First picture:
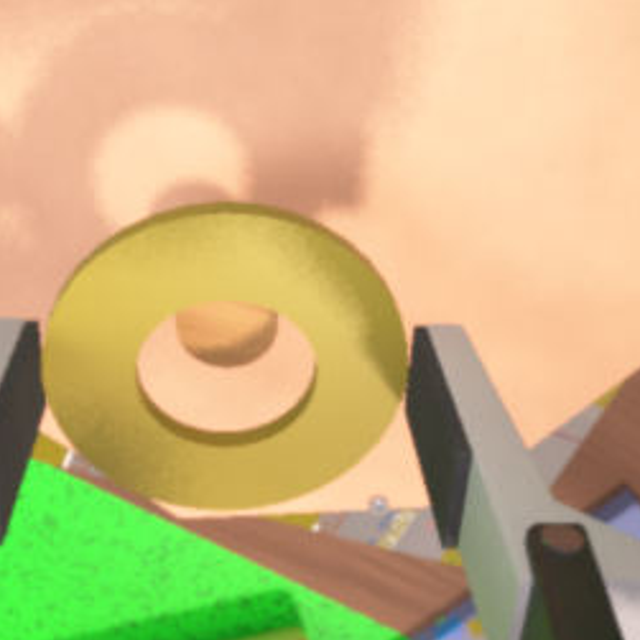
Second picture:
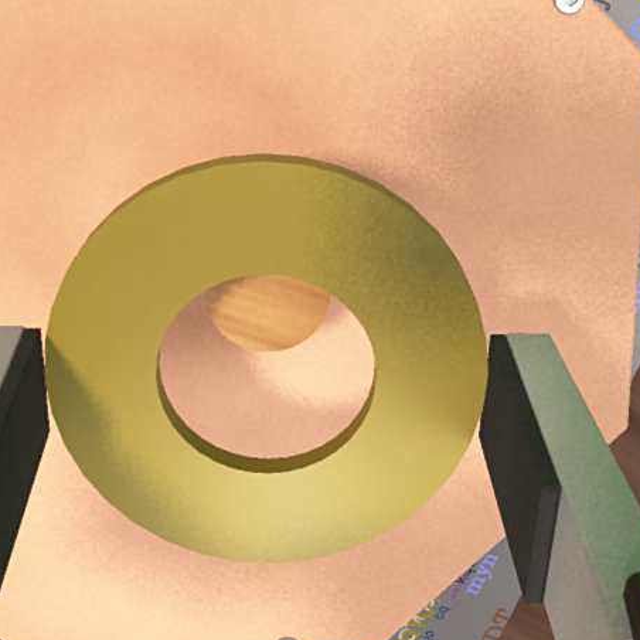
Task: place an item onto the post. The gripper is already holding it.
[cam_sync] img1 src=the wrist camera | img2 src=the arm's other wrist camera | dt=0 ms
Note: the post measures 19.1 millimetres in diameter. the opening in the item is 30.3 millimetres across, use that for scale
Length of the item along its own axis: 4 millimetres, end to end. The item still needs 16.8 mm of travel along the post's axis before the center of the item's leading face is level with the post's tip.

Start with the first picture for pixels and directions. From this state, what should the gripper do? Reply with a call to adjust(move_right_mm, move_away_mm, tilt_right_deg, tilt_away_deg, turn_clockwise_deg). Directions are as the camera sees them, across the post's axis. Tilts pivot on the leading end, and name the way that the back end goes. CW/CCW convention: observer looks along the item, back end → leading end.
adjust(0.0, 3.8, -1, 0, 0)
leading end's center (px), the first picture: [226, 362]
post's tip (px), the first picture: [226, 326]
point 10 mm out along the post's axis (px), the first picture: [226, 357]
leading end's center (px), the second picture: [267, 364]
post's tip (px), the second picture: [267, 295]
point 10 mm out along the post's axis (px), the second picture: [267, 320]
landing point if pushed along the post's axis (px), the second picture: [267, 318]
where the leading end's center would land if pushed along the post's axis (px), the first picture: [227, 309]
